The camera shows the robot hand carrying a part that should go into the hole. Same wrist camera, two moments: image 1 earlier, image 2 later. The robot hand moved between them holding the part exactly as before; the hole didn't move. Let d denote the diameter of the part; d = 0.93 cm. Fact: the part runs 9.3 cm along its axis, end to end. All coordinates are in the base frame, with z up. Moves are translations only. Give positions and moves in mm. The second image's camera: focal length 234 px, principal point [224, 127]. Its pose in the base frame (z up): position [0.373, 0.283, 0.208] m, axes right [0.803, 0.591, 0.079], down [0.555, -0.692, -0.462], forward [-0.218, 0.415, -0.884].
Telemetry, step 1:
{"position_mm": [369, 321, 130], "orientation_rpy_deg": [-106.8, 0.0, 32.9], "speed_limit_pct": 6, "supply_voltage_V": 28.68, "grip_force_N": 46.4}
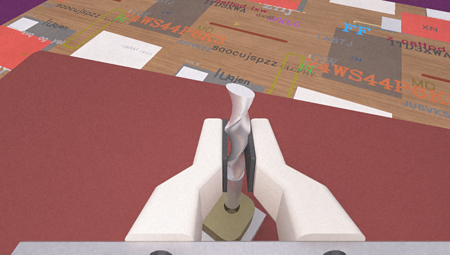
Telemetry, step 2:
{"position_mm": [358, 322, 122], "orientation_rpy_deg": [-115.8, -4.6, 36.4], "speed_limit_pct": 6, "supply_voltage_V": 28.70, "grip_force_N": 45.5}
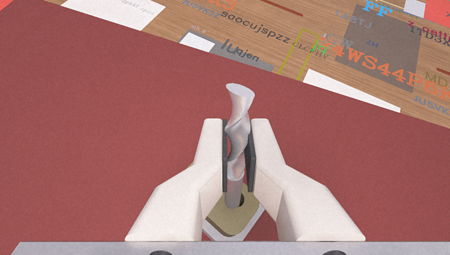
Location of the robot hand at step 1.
[369, 321, 130]
